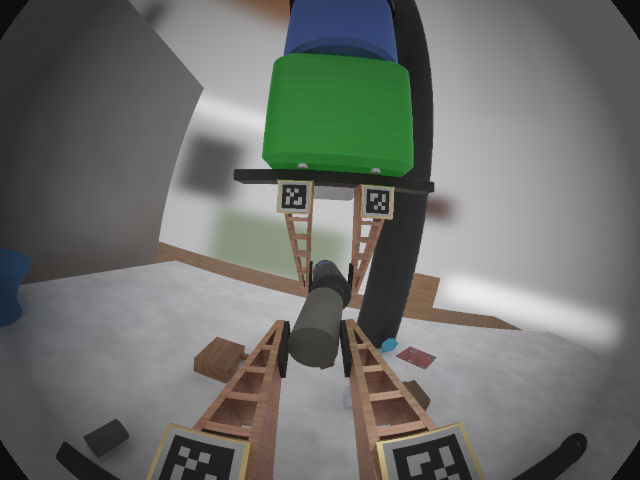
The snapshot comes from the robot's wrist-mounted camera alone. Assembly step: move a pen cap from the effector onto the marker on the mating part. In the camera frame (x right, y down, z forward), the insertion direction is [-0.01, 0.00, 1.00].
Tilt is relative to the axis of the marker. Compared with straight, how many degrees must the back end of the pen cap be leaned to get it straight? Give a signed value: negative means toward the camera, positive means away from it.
-10°
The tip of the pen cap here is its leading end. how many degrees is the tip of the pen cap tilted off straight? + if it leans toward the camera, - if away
+10°
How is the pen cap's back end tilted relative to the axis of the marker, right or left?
left
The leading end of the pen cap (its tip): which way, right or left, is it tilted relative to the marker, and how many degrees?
Right, 11°
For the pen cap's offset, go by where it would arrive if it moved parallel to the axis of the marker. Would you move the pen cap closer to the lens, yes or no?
No
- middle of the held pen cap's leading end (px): x=324, y=304
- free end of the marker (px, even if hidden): x=333, y=302
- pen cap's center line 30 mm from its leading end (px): x=312, y=346
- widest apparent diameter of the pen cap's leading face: 37 px
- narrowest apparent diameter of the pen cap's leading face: 33 px
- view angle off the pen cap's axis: 28°
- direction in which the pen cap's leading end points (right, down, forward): [0.14, -0.20, 0.97]
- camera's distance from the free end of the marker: 10.4 cm
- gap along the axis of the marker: 3.1 mm
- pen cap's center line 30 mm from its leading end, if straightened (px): x=327, y=330
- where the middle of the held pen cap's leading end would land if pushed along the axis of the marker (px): x=324, y=302
